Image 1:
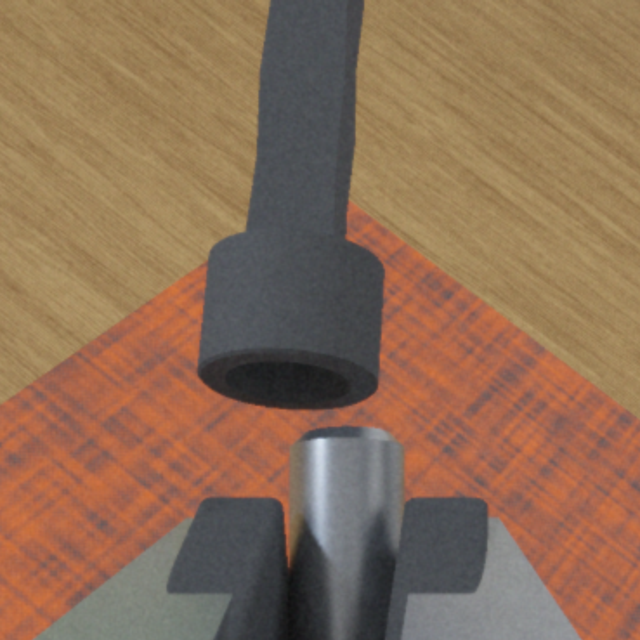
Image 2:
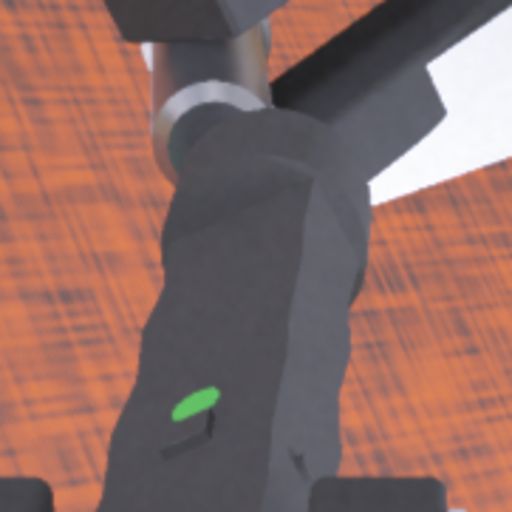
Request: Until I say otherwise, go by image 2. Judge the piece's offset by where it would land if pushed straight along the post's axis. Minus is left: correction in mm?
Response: -4 mm

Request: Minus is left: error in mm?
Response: 4 mm

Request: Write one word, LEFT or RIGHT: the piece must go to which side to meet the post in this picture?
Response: LEFT

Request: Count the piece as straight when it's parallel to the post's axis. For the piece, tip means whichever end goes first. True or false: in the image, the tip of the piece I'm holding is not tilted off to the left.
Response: True

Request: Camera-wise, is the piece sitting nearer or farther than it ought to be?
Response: farther

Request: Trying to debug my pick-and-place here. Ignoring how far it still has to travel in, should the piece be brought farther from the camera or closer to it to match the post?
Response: Closer
